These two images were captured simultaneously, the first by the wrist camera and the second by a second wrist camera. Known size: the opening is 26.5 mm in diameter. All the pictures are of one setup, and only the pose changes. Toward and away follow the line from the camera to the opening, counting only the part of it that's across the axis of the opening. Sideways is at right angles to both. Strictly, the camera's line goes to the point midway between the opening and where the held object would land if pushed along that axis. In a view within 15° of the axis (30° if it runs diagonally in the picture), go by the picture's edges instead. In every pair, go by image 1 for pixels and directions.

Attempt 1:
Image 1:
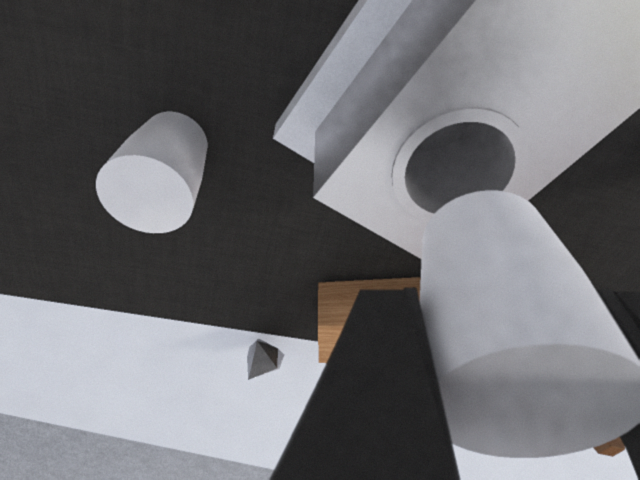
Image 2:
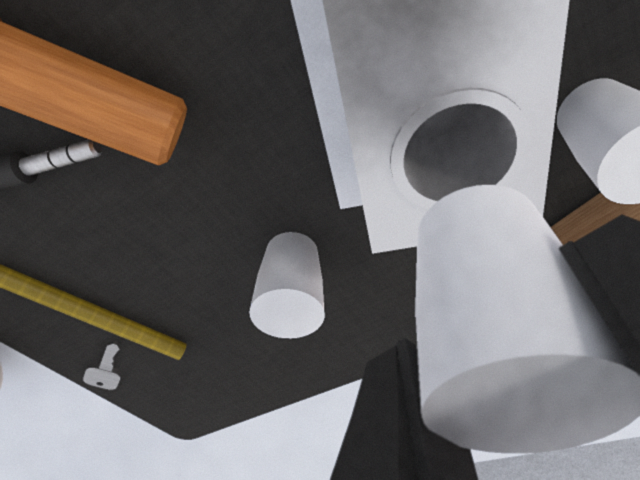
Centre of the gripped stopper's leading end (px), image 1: (480, 238)
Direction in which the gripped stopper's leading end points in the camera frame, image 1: [0.09, -0.63, 0.77]

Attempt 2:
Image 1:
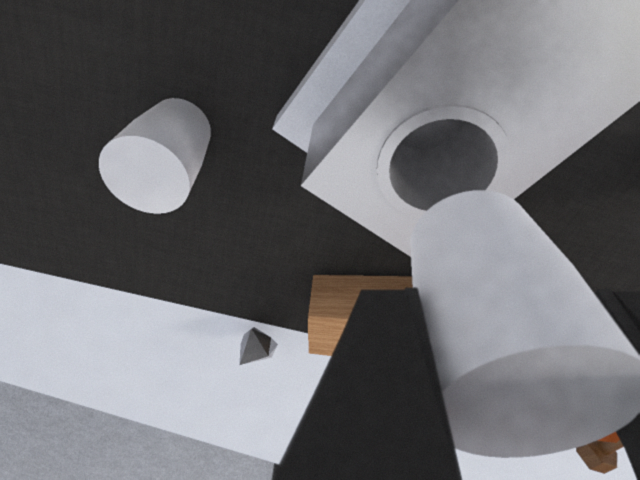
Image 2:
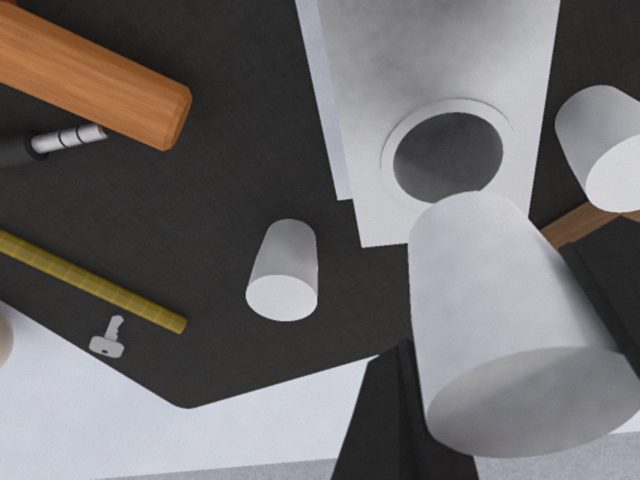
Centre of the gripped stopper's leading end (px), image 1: (467, 237)
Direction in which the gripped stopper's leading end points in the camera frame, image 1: [0.00, -0.63, 0.77]

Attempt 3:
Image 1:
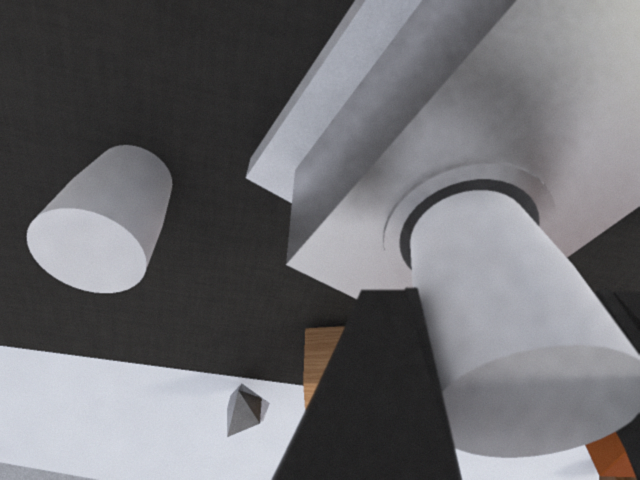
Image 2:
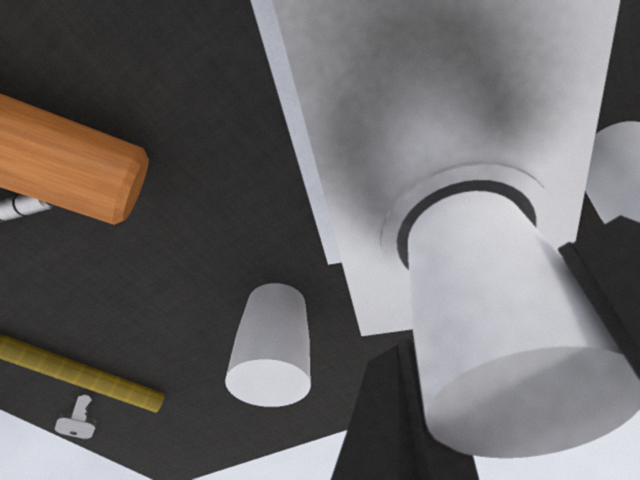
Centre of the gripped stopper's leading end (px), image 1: (467, 237)
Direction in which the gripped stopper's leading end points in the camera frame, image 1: [0.00, -0.63, 0.77]

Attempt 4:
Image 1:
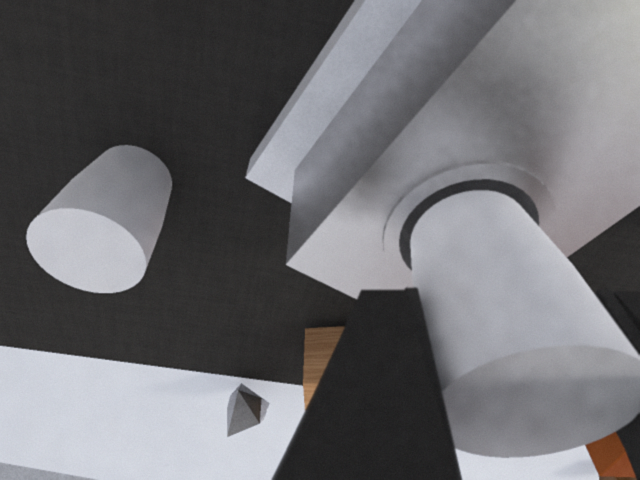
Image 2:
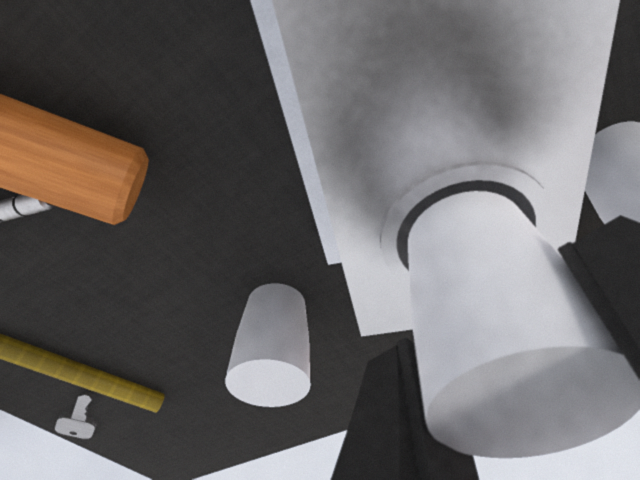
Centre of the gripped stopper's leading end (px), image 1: (467, 237)
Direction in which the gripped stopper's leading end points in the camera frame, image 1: [0.00, -0.63, 0.77]
